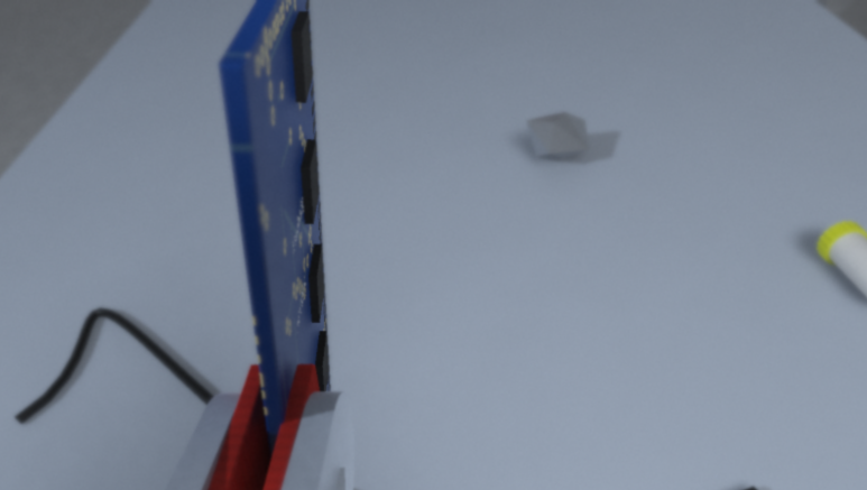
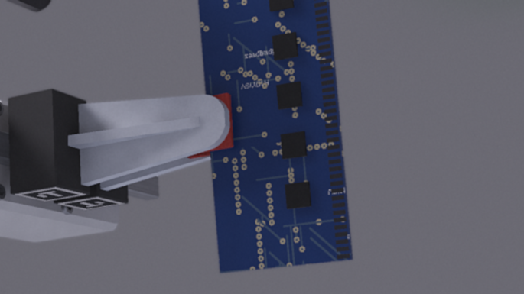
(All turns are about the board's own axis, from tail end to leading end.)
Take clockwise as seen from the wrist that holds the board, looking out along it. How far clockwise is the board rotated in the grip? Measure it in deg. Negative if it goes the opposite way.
4
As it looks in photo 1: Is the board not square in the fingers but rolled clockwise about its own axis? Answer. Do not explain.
Yes
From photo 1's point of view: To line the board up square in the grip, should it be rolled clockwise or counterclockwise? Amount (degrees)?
Counterclockwise, 4°
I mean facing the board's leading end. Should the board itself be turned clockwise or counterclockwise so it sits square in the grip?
Clockwise
